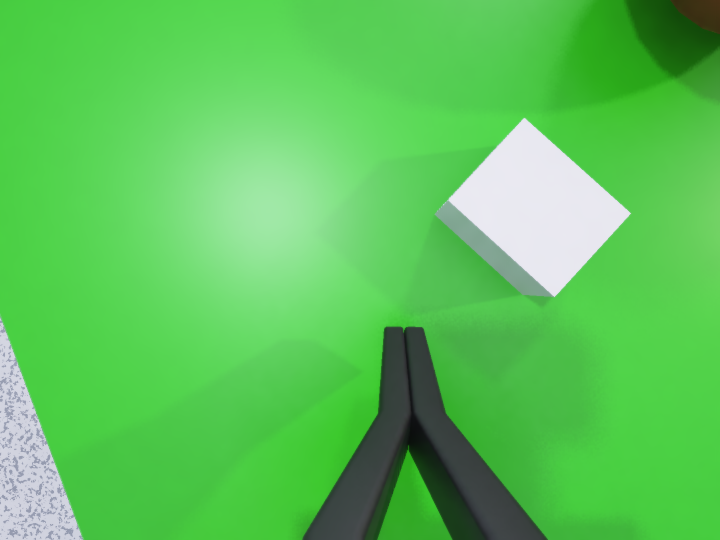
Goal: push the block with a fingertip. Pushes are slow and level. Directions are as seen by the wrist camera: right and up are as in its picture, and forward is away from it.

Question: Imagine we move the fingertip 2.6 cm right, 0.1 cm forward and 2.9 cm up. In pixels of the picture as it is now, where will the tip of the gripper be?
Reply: (502, 236)

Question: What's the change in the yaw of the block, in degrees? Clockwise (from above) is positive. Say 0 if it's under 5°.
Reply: 0
